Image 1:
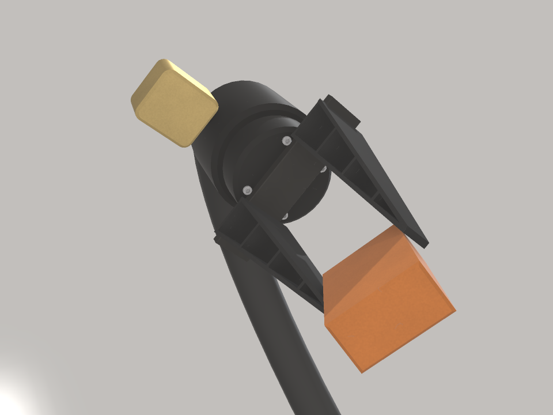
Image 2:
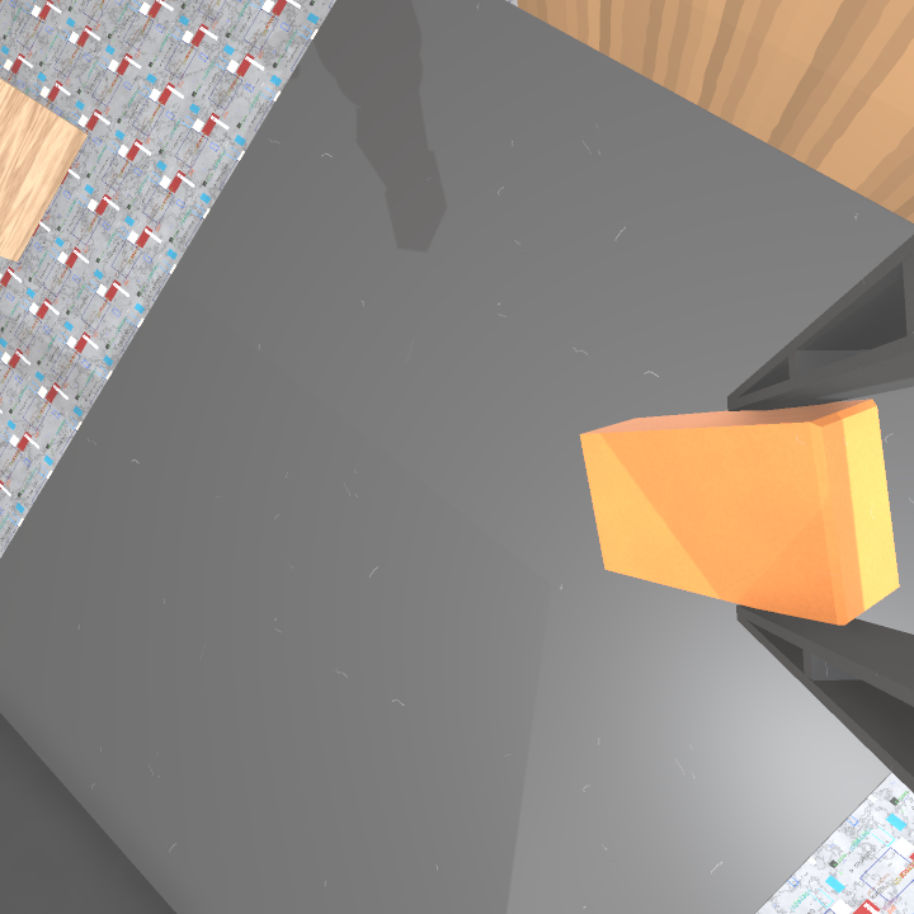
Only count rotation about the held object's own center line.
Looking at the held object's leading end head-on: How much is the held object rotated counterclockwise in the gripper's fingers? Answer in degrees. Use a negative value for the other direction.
-14
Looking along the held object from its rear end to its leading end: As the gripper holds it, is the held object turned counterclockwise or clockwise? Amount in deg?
counterclockwise, 14 degrees
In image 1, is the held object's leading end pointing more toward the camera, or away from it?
toward
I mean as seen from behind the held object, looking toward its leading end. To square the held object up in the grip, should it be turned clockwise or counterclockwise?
clockwise
